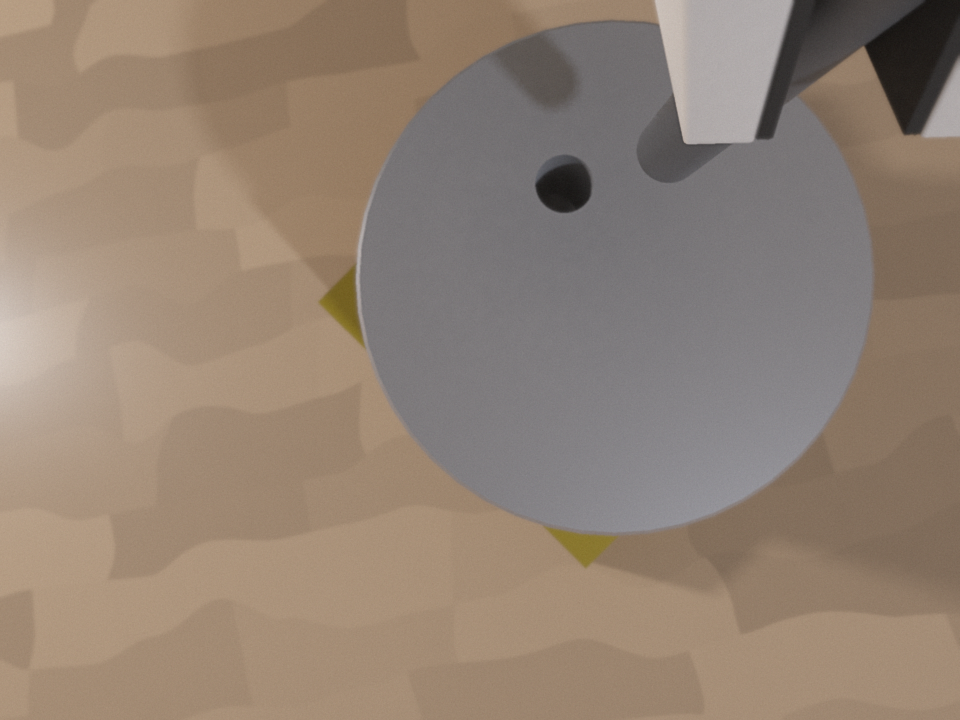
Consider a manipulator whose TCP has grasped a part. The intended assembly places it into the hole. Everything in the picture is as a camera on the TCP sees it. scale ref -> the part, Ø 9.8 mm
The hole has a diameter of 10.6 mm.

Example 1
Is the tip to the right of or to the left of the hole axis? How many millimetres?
Right, 13.8 mm
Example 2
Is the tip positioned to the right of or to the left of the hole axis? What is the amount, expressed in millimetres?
Right, 13.8 mm
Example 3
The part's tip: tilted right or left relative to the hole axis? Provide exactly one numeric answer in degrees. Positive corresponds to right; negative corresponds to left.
-0.7
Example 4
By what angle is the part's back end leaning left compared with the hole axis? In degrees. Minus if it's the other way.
-0.7
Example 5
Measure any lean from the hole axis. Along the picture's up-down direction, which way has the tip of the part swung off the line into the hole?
Upward
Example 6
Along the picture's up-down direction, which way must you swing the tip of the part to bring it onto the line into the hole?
Downward
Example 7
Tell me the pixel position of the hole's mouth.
(564, 183)
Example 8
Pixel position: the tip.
(668, 151)
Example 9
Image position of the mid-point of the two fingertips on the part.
(804, 50)
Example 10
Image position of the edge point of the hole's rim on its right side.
(593, 183)
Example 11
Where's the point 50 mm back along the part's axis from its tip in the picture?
(785, 36)
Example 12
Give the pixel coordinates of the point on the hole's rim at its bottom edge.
(564, 213)
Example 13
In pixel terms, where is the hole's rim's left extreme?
(535, 184)
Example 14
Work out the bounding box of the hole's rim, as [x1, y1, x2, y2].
[535, 154, 593, 212]
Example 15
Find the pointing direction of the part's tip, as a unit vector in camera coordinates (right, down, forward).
[0.02, -0.05, 1.00]
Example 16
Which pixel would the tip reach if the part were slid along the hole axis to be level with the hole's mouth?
(641, 185)
